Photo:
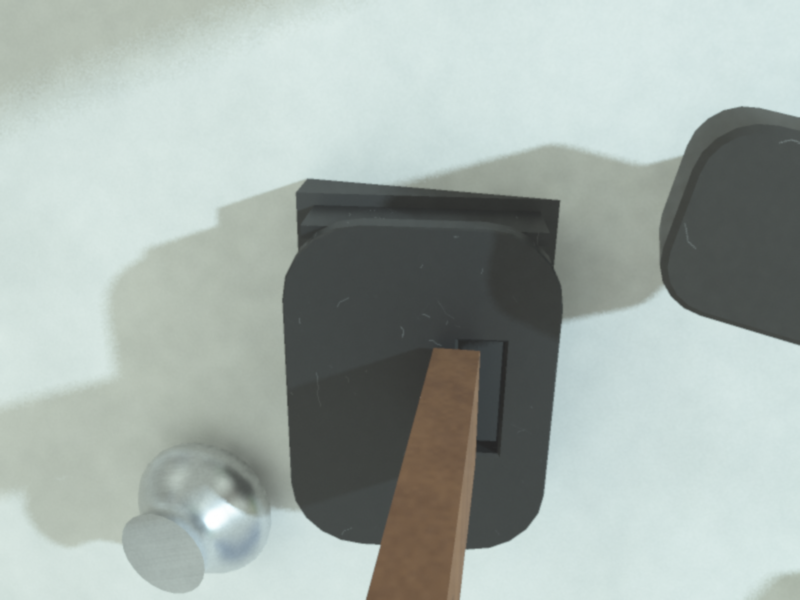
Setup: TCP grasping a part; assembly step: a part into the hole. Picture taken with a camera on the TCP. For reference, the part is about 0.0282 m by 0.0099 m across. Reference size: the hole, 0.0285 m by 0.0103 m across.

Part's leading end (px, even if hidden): (455, 404)
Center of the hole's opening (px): (478, 399)
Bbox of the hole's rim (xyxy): [452, 341, 505, 455]
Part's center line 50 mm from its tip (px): (428, 557)
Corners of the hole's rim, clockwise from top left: (458, 341), (505, 343), (497, 455), (452, 452)
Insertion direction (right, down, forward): [0.06, -0.37, 0.93]
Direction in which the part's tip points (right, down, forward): [0.16, -0.36, 0.92]
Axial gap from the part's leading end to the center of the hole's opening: 2.1 mm
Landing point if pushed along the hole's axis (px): (455, 400)

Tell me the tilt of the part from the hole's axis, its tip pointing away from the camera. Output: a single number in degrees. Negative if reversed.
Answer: 1

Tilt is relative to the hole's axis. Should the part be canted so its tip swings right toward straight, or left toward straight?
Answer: Left

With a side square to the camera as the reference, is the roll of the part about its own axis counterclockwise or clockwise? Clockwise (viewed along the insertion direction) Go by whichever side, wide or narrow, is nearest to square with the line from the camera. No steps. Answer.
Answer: Counterclockwise
